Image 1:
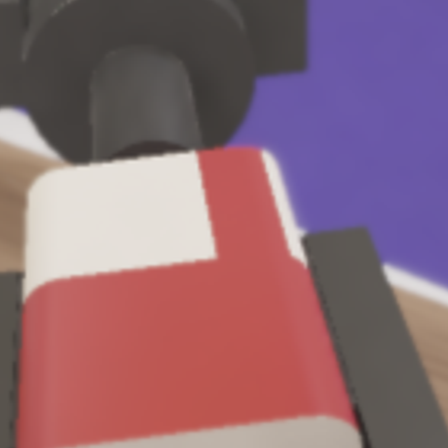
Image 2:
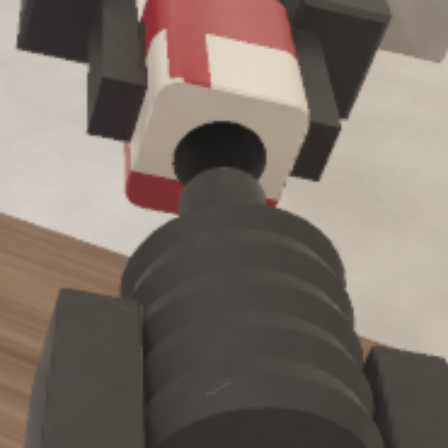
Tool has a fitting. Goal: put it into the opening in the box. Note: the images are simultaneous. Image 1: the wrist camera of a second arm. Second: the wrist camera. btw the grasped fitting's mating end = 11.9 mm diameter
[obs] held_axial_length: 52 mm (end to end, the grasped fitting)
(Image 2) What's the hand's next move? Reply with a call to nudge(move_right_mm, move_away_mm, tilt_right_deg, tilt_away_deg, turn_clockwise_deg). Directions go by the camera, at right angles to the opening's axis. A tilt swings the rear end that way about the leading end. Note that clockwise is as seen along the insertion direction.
nudge(0.4, 0.5, 0, 0, 0)

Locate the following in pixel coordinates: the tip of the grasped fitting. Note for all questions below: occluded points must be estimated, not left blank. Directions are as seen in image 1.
x=152, y=185

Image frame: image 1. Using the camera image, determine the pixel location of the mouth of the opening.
x=155, y=254

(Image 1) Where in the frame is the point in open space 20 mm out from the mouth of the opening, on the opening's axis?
x=141, y=136

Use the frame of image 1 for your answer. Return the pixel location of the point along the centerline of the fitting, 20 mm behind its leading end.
x=139, y=85

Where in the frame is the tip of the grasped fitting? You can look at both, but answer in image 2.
x=221, y=201

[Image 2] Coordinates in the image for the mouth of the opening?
x=219, y=160

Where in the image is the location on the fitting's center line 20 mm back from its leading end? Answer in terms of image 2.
x=232, y=297

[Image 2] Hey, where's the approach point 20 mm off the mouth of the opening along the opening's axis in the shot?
x=229, y=248

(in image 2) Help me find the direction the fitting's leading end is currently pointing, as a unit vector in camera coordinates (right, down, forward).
[-0.02, -0.64, 0.77]

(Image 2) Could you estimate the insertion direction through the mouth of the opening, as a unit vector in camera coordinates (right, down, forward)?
[-0.02, -0.64, 0.77]

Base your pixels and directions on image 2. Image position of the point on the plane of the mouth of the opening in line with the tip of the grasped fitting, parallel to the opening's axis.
x=216, y=158

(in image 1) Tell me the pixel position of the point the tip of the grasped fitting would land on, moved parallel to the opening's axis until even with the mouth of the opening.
x=160, y=251
